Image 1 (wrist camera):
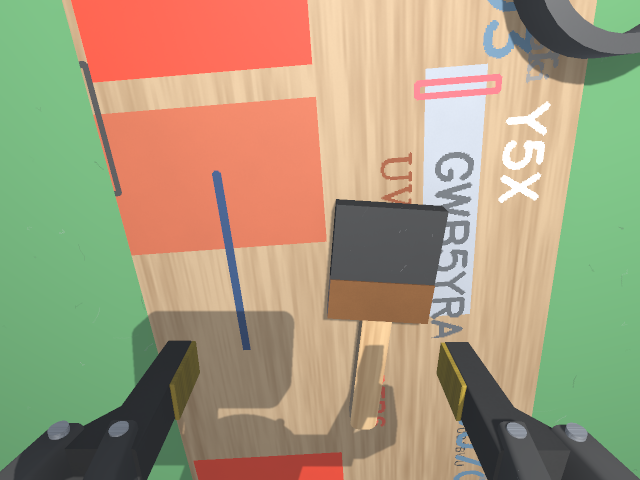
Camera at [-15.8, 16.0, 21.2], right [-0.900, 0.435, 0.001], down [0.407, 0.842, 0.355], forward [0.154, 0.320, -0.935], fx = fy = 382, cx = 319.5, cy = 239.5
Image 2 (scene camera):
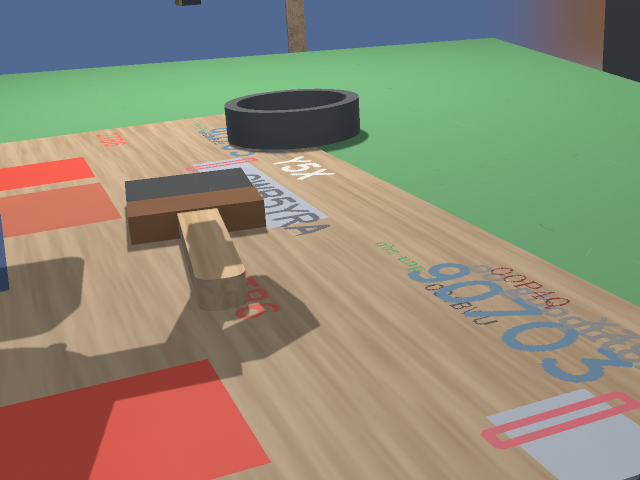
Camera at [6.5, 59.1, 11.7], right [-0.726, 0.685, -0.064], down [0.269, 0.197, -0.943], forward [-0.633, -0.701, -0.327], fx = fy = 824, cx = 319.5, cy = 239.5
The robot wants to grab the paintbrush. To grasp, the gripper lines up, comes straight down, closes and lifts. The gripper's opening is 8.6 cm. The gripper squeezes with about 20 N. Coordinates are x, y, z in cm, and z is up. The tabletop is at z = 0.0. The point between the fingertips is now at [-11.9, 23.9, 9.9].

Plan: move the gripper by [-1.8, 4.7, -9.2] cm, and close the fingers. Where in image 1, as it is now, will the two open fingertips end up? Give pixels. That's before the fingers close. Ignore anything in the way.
[308, 307] and [448, 308]

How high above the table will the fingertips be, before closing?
0.7 cm

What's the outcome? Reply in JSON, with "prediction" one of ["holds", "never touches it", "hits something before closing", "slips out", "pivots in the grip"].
{"prediction": "holds"}

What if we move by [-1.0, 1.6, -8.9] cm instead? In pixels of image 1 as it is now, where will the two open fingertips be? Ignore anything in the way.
[273, 272] and [420, 273]

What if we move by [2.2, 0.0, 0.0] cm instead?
[146, 378] and [380, 379]

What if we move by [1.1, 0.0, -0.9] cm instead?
[180, 351] and [403, 352]

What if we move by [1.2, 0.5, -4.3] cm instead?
[209, 314] and [391, 315]
